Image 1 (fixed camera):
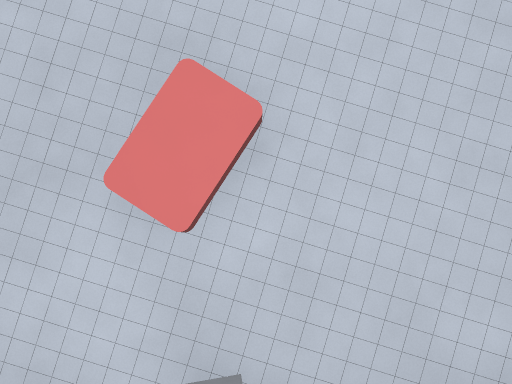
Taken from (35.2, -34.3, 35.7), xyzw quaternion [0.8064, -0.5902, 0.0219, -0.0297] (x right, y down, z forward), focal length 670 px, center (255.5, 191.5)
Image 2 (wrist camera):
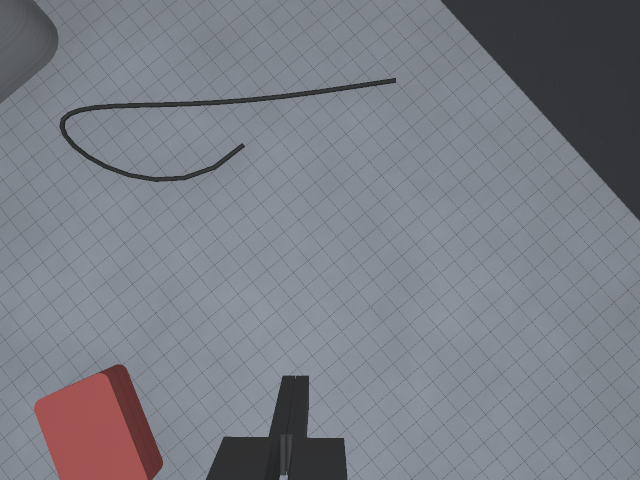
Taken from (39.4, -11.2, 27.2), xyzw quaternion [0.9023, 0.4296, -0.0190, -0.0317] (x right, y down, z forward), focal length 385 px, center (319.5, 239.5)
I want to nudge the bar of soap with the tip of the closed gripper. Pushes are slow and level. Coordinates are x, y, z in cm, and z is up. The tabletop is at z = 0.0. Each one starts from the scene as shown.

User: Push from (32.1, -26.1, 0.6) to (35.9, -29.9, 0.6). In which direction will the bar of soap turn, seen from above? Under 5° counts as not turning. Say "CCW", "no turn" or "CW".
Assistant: CCW

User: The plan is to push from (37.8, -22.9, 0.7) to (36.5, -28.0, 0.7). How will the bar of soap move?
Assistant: It slides, and turns counterclockwise by about 25° (seen from above).

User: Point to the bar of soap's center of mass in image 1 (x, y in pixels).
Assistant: (185, 147)

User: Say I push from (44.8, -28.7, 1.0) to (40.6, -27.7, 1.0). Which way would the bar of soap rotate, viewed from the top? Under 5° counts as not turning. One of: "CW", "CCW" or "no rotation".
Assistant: CCW

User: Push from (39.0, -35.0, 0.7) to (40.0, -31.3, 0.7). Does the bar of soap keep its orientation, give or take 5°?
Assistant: No.

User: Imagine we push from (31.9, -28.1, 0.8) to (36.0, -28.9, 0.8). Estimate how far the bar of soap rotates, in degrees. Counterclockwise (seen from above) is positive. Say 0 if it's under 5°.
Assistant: 0

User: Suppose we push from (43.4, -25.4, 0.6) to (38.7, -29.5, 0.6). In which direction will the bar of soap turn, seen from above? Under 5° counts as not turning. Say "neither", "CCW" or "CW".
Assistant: CW

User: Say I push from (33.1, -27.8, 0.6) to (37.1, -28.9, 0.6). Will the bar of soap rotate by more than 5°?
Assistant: No.

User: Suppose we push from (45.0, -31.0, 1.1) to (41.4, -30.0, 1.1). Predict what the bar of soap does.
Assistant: It slides along with almost no turn.

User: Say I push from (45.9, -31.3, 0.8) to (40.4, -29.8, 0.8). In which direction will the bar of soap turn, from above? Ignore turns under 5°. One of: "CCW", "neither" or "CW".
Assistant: neither

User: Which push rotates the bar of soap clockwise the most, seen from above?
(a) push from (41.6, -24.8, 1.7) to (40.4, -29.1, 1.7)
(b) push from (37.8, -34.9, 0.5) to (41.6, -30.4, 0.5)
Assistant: (a)
